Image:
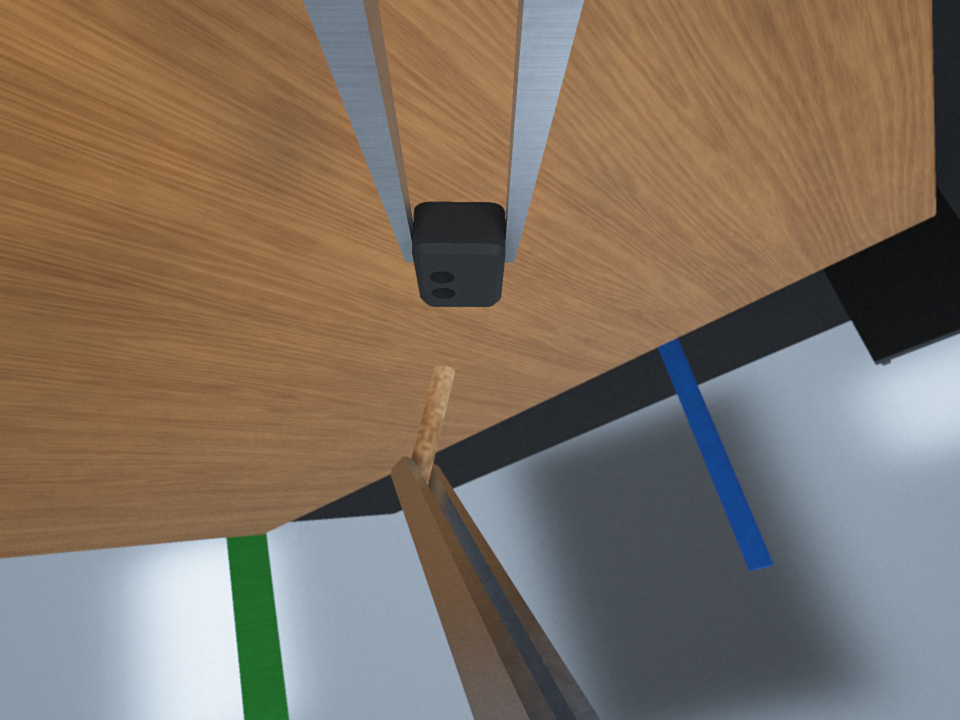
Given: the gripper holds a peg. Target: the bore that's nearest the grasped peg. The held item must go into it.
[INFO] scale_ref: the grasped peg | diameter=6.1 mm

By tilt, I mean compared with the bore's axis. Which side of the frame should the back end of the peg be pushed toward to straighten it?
Right
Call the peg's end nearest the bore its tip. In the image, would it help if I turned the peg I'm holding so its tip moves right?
No
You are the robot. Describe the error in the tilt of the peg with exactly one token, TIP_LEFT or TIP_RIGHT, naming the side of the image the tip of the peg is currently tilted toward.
TIP_RIGHT
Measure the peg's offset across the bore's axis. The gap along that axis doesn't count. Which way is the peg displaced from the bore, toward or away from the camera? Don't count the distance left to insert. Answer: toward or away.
away
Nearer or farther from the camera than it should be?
farther
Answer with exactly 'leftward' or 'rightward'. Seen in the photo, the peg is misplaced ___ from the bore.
rightward
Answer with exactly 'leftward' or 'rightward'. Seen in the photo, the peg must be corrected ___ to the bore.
leftward
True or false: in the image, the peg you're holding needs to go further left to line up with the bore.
True
